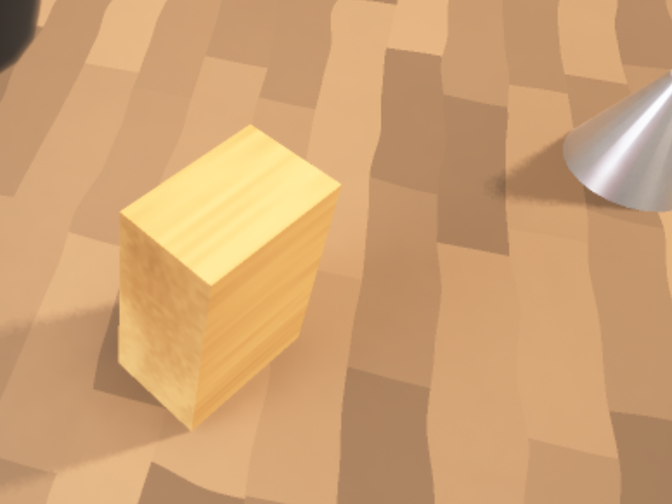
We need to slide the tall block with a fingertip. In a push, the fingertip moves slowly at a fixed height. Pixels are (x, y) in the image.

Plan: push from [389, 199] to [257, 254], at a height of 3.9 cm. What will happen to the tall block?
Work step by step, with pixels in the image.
In the image, it goes mostly left.
The center of mass is at [220, 282]. Projected to the push's height, it's at [222, 267].
The push's line passes through the center of mass.
Pushing left, through the center of mass, slides it with almost no turn.
Answer: It slides along with almost no turn.
